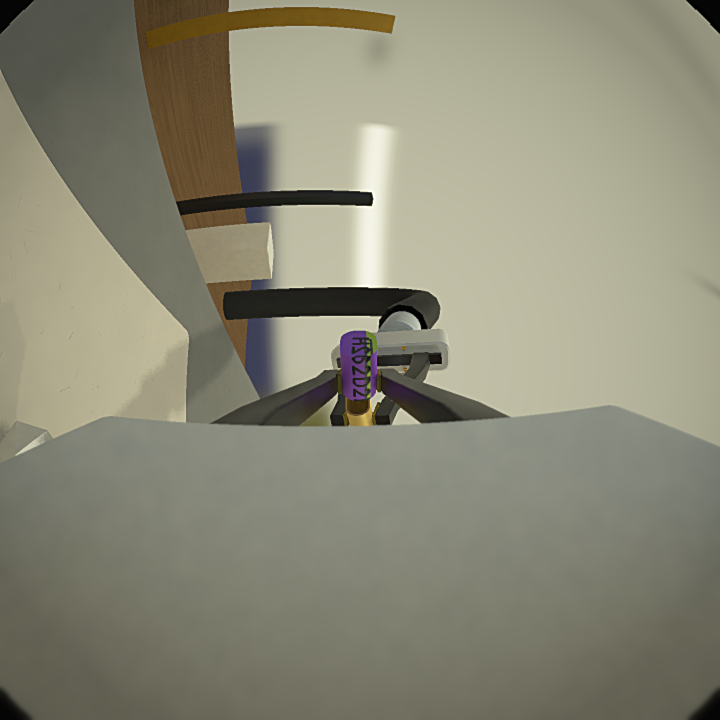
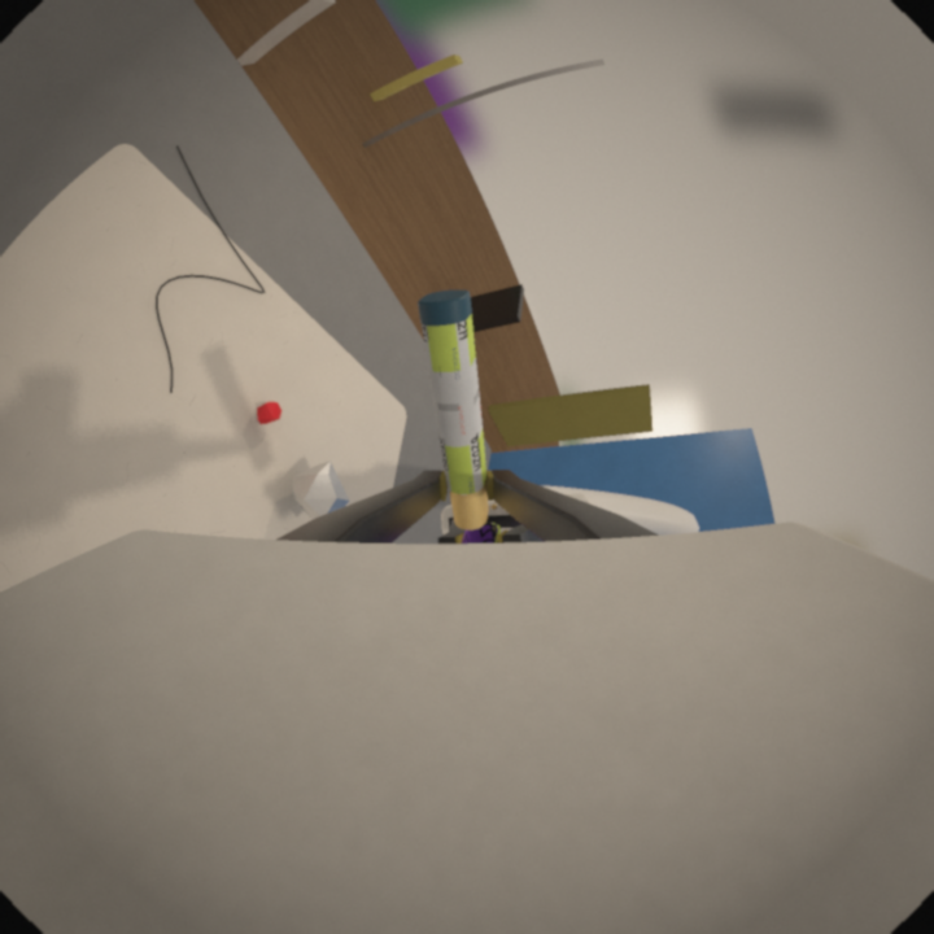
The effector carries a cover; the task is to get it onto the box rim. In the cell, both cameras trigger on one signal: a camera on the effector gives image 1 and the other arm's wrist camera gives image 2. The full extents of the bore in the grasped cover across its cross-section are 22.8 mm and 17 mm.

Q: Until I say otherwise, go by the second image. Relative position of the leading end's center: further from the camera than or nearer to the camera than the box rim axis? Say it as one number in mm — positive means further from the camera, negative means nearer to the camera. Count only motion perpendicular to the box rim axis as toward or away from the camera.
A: -0.3
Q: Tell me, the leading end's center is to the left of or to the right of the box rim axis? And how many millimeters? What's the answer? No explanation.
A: right, 3.3 mm
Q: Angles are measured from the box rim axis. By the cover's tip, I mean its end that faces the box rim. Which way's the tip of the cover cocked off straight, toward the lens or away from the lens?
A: Away
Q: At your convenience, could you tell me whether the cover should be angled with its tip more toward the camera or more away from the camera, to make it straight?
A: Toward
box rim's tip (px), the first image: (357, 401)
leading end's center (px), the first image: (359, 386)
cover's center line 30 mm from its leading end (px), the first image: (358, 344)
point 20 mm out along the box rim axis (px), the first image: (352, 381)
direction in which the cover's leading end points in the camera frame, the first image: [0.01, 0.79, 0.61]
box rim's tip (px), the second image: (471, 514)
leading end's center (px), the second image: (480, 536)
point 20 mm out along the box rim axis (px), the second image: (475, 542)
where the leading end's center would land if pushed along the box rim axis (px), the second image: (478, 513)
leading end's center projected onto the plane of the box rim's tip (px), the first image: (362, 401)
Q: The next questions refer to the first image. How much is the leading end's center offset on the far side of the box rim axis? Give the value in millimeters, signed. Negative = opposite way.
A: -1.0
